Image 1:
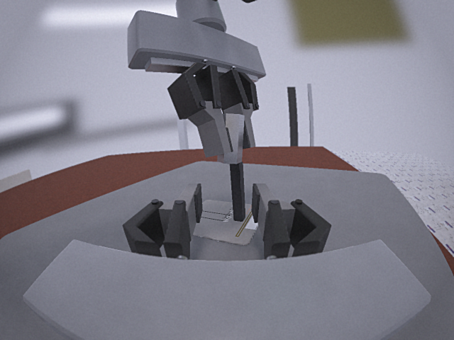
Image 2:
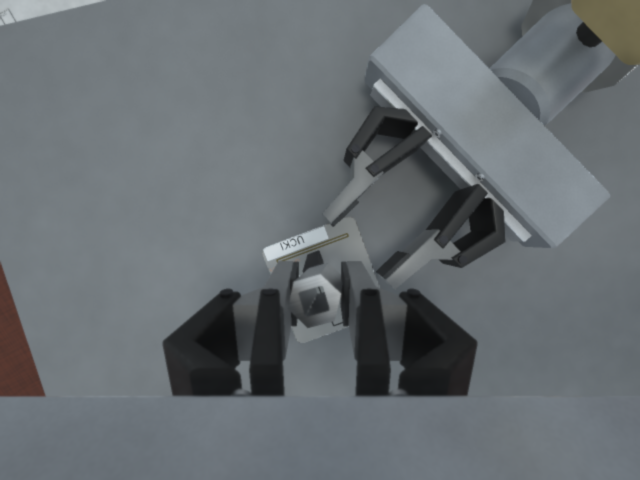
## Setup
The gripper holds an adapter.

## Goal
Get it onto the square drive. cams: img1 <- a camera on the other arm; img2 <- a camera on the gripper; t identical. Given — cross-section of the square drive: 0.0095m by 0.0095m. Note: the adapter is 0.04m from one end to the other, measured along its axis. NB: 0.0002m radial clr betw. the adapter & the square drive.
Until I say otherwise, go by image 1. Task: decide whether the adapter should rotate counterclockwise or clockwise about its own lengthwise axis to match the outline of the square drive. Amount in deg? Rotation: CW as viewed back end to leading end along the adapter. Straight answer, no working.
3° counterclockwise
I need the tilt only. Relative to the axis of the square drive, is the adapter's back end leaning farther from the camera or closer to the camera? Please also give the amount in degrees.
2° farther
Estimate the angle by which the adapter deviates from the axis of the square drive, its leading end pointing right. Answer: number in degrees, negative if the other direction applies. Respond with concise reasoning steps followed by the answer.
Leading end at [229, 161]
30 mm back along its center line: [231, 126]
If it were straight, that would be at [226, 127]
The difference has a component of 4.4 px right
At about 1.19 px/mm, that's 4.4 / 1.19 = 3.7 mm
Its back end leans asin(3.7 / 30) = 7° that way, so its leading end points left
Answer: -7
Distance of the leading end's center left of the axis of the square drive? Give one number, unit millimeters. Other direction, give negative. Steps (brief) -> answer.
Leading end at [229, 161], square drive at [236, 162]
Gap along the axis ≈ 1.4 mm
Pushed straight on, it lands at [229, 163]
Its miss has a component of 6.7 px left
Scale that way ≈ 1.15 px/mm
Offset = 6.7 / 1.15 = 5.8 mm
Answer: +5.8
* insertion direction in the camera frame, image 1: [0.08, 0.96, 0.25]
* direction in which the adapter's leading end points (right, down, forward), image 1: [-0.05, 0.97, 0.23]
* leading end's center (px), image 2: [323, 282]
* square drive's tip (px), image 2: [313, 275]
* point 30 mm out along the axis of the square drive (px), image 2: [312, 292]
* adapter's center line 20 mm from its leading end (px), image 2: [319, 290]
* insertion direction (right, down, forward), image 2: [0.00, -0.10, 0.99]
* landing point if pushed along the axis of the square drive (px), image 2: [323, 281]
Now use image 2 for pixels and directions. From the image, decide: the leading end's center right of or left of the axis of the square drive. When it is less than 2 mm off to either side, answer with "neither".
right
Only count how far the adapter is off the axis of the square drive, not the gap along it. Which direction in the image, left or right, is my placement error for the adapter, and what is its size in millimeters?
Right, 5.2 mm
